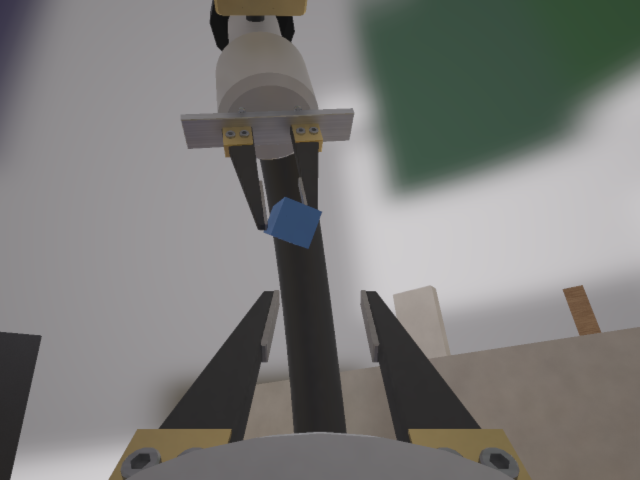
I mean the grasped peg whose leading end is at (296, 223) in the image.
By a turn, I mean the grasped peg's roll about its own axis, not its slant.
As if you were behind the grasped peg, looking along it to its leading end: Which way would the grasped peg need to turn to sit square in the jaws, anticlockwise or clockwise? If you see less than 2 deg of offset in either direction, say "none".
Clockwise
